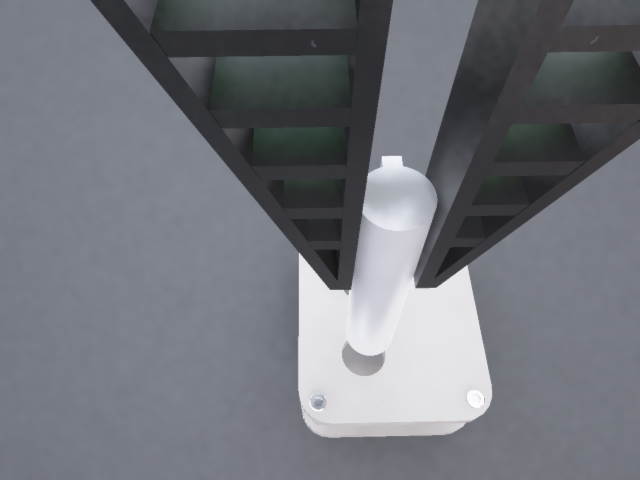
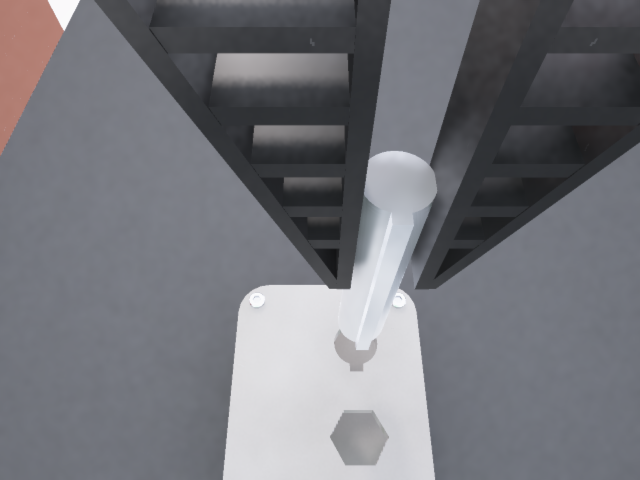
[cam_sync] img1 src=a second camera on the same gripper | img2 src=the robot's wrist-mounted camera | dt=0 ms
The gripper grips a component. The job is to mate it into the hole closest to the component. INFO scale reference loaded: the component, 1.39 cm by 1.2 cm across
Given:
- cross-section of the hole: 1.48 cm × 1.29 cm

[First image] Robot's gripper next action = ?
It's lined up and straight, so guide it straight in.
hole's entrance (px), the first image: [363, 354]
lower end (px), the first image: [369, 332]
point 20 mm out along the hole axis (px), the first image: [369, 331]
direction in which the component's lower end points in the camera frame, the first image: [0.02, 0.51, 0.86]
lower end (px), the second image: [360, 320]
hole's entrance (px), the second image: [355, 343]
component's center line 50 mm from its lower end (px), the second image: [388, 216]
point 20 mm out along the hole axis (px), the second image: [360, 319]
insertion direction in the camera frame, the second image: [0.00, 0.51, 0.86]
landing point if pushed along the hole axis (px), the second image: [355, 343]
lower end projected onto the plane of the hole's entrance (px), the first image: [363, 354]
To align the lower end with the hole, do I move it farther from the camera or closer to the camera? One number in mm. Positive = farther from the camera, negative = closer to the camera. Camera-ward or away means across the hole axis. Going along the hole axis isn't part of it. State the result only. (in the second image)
0
